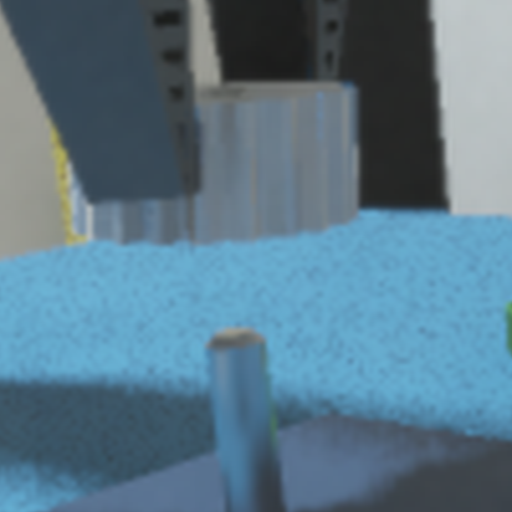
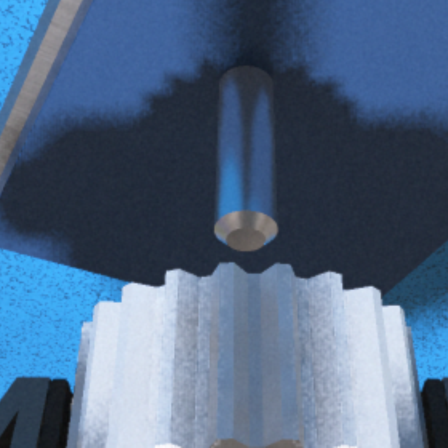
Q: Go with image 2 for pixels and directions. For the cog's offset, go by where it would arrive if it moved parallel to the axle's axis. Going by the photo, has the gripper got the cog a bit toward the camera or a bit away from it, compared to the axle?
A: A bit toward the camera, 1 mm.
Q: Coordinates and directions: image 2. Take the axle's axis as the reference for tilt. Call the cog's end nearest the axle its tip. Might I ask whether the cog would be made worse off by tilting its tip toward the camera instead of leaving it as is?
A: Yes
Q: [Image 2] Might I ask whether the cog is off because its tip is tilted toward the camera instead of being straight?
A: Yes
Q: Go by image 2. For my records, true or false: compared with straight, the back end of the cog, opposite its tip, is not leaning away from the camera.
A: False
